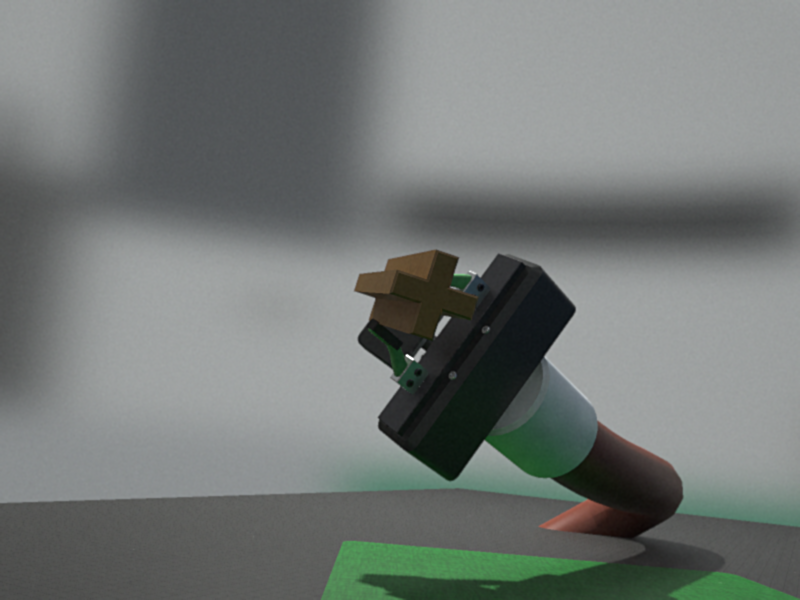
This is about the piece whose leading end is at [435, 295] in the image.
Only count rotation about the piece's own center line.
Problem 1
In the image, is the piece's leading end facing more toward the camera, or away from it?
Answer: Toward

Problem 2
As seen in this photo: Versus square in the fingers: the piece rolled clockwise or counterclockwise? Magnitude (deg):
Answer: 19° counterclockwise

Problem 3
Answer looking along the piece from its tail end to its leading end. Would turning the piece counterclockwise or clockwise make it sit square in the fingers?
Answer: Counterclockwise

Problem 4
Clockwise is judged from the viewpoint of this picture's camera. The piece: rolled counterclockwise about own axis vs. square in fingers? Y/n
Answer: Yes
